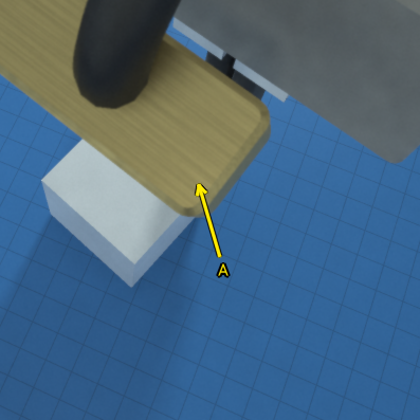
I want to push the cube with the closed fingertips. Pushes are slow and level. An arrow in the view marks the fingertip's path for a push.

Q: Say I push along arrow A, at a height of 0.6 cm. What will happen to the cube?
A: It slides, and turns counterclockwise by about 30° (seen from above).
